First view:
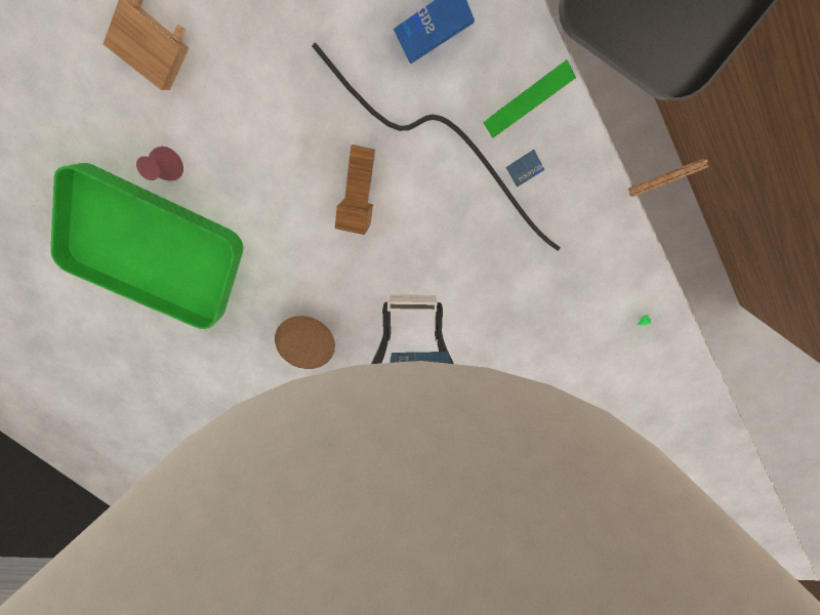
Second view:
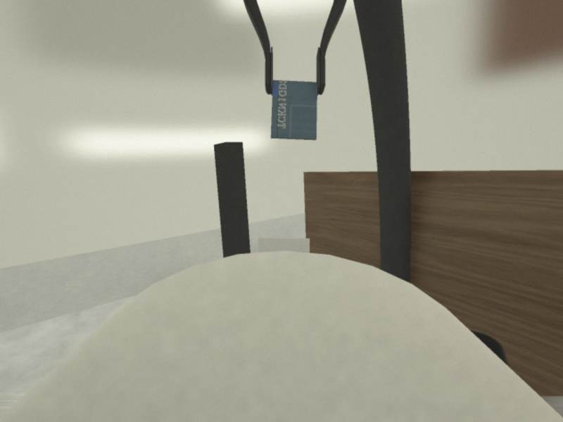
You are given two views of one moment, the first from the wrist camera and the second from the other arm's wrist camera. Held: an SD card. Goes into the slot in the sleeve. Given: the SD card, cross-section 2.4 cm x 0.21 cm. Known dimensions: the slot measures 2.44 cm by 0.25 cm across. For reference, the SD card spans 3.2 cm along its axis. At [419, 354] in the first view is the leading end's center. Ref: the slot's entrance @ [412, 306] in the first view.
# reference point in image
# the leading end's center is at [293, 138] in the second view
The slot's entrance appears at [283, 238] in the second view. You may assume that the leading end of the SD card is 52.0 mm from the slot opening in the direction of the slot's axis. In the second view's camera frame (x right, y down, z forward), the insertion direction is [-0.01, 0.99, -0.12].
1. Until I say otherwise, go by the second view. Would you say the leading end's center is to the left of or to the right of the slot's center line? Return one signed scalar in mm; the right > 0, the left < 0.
4.9
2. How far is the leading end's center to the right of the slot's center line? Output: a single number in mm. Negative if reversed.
4.9
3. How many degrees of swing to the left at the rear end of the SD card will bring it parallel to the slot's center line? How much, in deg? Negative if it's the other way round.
1.4
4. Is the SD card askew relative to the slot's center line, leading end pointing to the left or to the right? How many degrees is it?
1.4 degrees left
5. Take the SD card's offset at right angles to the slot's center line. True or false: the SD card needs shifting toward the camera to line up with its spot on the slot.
False
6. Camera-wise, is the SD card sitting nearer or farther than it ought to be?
nearer
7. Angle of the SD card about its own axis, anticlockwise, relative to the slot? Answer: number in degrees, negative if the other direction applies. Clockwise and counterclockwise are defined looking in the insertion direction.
1.9
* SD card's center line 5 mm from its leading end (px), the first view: [419, 358]
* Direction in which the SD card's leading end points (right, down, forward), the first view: [0.00, -0.20, 0.98]
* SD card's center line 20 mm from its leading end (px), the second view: [294, 102]
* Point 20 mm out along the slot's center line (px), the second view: [284, 201]
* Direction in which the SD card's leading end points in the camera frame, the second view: [-0.03, 0.99, -0.12]
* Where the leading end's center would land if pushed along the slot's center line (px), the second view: [293, 238]
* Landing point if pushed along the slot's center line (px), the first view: [420, 324]
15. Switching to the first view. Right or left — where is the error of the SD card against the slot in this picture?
Right
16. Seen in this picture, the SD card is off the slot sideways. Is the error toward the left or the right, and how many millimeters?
Toward the right, 4.6 mm
